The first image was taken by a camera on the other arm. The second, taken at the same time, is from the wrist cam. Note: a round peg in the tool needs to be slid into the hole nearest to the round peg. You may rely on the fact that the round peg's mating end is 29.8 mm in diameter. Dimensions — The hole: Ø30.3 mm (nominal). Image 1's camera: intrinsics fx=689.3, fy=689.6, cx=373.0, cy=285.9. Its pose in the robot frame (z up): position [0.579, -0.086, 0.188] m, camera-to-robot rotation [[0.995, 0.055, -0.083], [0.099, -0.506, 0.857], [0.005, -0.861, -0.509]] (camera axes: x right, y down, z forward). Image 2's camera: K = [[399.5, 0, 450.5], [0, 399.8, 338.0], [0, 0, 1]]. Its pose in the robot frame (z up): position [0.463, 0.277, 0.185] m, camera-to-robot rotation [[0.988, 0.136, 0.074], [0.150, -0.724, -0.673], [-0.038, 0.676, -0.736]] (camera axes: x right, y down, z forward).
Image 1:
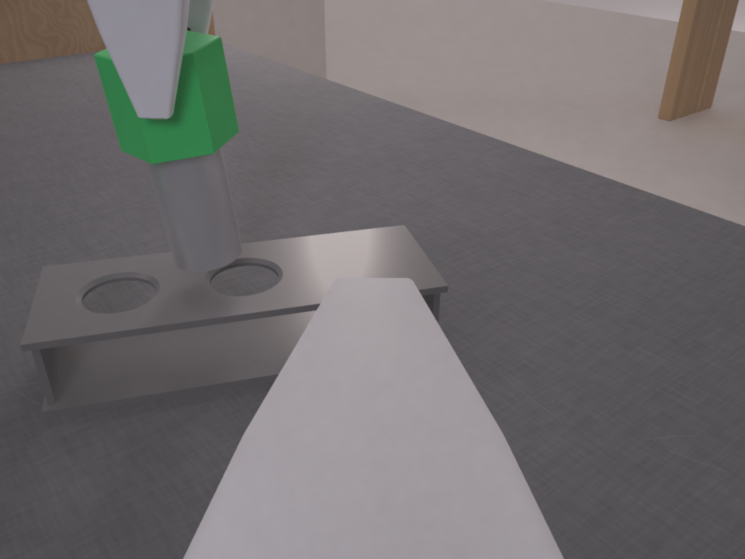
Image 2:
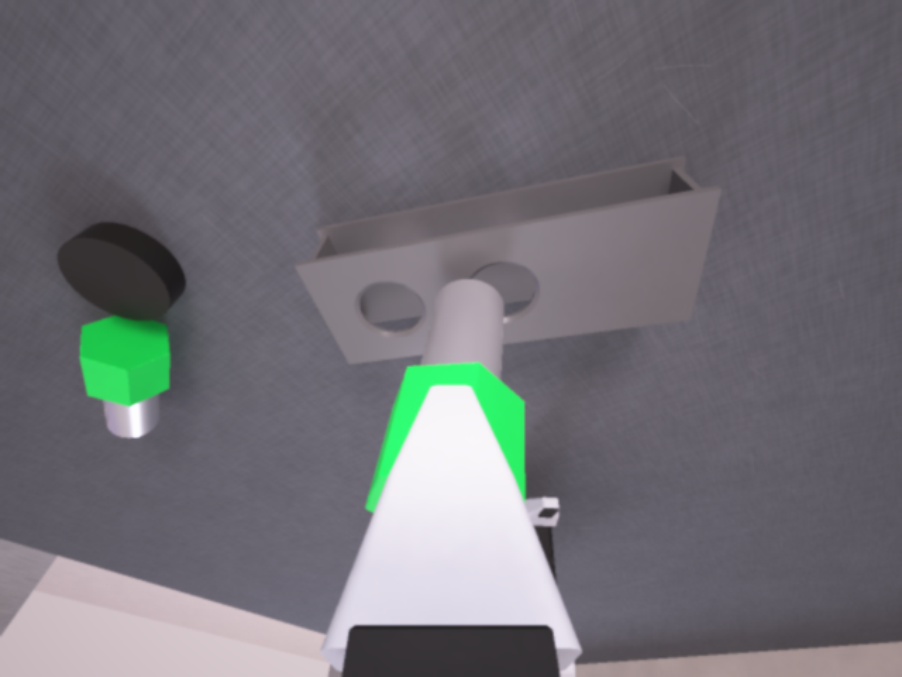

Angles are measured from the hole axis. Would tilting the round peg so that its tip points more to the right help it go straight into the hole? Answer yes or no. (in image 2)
no
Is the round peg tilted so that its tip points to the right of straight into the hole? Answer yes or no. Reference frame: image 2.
yes
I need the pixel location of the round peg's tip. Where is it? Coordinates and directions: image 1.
(208, 253)
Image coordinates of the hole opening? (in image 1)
(244, 276)
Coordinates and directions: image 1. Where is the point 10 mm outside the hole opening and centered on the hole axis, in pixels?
(242, 256)
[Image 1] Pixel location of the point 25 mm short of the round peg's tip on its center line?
(195, 202)
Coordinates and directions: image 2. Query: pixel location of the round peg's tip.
(469, 307)
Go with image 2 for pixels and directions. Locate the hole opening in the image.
(501, 294)
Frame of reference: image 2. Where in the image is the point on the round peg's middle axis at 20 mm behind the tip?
(465, 339)
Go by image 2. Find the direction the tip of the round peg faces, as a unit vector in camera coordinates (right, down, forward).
[0.12, -0.69, 0.71]
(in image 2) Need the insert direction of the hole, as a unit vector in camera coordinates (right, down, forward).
[0.04, -0.68, 0.74]
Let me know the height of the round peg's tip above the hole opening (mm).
11.0
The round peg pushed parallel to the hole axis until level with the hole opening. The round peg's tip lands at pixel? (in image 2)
(469, 292)
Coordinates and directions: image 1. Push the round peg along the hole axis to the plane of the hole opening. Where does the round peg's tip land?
(211, 275)
